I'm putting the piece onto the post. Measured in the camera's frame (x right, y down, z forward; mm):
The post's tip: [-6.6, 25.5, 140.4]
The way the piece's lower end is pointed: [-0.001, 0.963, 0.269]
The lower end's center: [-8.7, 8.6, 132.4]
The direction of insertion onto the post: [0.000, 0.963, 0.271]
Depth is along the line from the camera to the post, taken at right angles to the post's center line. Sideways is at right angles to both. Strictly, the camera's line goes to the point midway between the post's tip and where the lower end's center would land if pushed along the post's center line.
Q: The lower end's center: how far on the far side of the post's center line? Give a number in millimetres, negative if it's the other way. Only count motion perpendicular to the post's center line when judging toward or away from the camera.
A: -3

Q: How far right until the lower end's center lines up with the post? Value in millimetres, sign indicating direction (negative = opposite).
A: +2

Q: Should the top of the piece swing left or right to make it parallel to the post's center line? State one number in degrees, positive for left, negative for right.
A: 0
